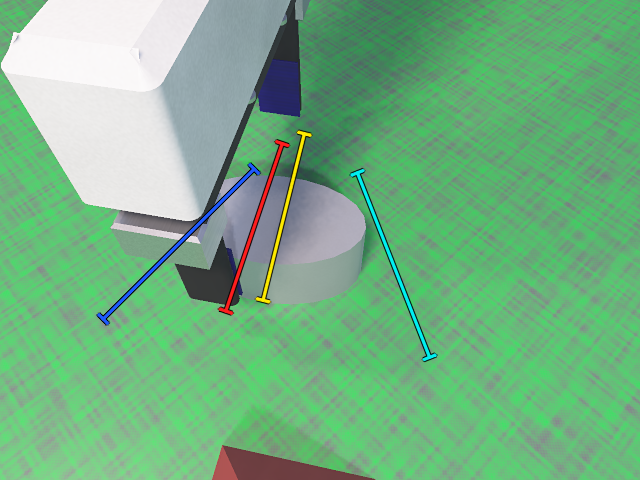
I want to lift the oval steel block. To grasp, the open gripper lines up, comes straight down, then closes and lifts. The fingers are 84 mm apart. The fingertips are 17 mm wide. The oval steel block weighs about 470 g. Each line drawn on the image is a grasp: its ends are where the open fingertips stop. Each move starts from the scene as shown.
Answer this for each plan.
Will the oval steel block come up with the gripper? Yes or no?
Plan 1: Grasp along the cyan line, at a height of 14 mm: No
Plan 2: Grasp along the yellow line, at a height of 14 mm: Yes
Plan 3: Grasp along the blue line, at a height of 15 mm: No
